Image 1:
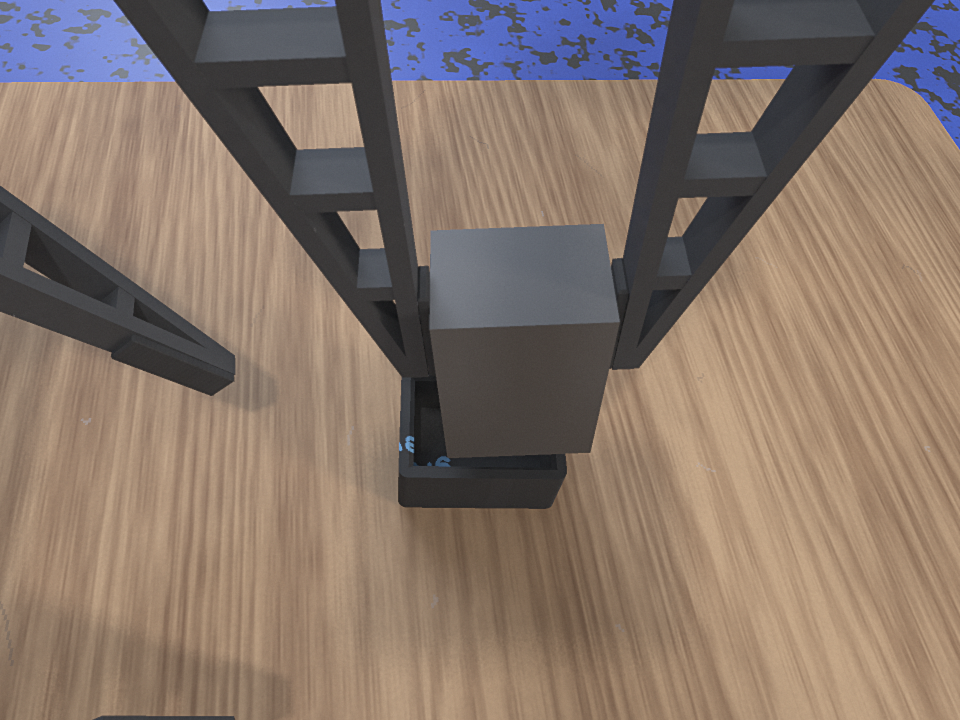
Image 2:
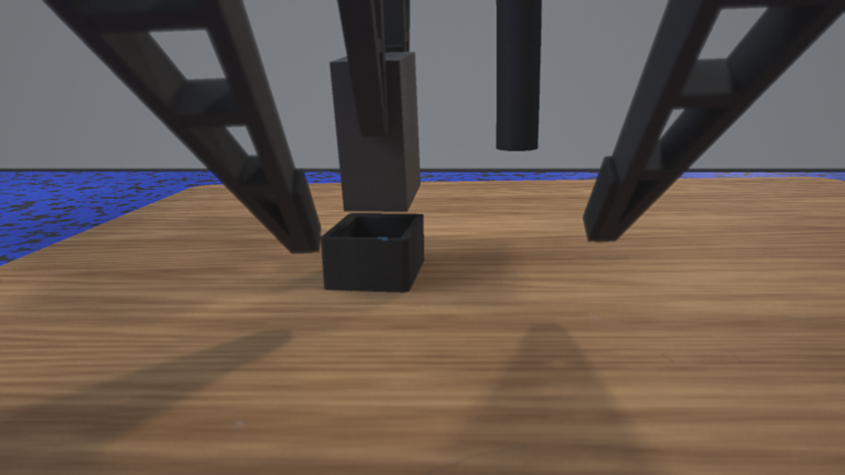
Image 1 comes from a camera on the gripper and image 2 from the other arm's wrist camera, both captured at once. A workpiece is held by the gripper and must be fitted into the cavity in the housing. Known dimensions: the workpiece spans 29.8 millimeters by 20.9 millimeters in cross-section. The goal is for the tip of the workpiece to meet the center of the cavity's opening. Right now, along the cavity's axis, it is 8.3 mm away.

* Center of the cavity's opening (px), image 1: (482, 421)
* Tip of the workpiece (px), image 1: (516, 411)
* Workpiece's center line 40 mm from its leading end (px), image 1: (519, 297)
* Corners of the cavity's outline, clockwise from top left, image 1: (415, 378), (545, 382), (552, 466), (413, 463)
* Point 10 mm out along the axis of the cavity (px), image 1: (486, 399)
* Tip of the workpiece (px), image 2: (384, 197)
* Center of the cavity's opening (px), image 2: (375, 225)
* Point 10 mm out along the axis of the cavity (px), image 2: (374, 195)
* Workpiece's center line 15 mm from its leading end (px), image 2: (381, 154)
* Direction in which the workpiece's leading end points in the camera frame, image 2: [0.04, 0.93, 0.37]
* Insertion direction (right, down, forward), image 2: [0.02, 0.97, 0.26]
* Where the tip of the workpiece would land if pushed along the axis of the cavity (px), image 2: (385, 220)
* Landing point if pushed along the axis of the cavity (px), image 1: (511, 429)
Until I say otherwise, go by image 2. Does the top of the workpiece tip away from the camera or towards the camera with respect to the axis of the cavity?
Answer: Towards
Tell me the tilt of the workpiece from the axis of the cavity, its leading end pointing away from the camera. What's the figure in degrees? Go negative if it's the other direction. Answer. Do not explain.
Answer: 7
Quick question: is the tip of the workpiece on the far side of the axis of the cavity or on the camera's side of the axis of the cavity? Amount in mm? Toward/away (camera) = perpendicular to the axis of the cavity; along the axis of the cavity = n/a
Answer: Far side, 5.9 mm
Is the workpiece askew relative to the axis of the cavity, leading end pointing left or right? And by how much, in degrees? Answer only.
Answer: Right, 2°
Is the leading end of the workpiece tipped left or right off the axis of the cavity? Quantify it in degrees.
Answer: Right, 2°
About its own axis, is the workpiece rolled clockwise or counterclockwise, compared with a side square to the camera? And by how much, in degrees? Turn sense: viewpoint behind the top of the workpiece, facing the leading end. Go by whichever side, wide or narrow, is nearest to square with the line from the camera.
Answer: Clockwise, 13°
